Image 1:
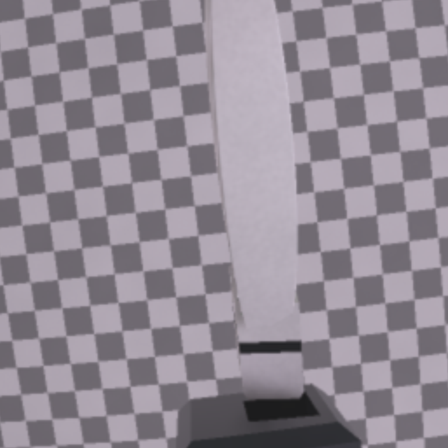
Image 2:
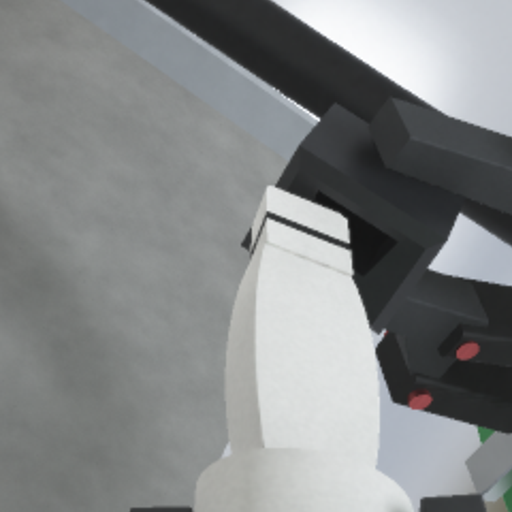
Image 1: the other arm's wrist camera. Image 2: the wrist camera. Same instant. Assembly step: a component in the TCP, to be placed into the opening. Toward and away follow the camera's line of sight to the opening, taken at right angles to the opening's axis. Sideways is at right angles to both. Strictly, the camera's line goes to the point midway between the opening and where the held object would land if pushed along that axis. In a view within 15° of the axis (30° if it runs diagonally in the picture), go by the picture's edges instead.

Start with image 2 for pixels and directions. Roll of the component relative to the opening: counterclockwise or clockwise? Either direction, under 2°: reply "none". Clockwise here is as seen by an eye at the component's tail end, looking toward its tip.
none

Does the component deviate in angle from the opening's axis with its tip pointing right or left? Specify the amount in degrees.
left, 22°

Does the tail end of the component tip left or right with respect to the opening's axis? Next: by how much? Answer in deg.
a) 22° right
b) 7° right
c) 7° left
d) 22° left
a
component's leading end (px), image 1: (269, 377)
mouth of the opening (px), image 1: (279, 406)
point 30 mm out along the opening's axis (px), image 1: (251, 169)
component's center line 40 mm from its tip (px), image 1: (245, 87)
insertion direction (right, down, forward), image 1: [0.12, 0.99, -0.02]
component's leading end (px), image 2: (295, 215)
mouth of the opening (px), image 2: (345, 236)
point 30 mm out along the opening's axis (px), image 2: (280, 338)
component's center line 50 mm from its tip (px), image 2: (305, 471)
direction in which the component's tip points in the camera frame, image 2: [0.03, -0.55, 0.83]
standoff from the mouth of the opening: 2.3 mm
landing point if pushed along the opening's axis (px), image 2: (300, 209)
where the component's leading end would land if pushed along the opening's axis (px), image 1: (271, 394)
